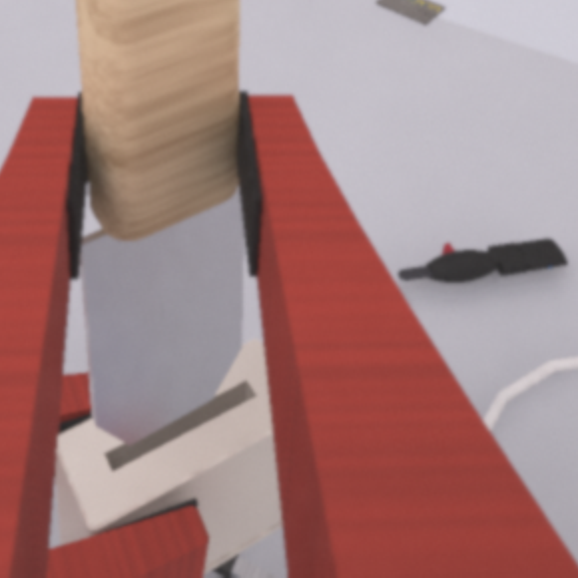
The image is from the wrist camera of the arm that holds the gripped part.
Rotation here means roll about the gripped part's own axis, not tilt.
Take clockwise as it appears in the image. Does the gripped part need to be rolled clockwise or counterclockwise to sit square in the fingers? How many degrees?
28° clockwise

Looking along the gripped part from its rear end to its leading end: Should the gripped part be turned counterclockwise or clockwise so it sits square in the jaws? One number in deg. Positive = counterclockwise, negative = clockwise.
-28

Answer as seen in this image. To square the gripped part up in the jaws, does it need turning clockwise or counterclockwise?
Clockwise
